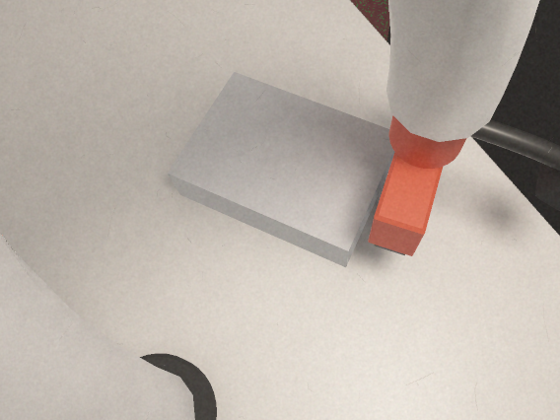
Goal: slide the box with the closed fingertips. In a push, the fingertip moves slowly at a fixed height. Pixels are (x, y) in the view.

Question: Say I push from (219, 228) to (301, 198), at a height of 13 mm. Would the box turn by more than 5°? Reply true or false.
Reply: true
